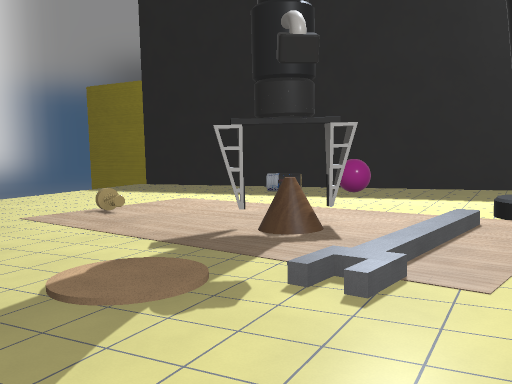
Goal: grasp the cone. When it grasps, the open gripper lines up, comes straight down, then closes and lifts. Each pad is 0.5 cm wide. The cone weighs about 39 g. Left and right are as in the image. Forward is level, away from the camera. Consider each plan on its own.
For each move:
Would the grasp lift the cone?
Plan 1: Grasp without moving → No
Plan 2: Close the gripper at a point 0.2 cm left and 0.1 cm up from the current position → No
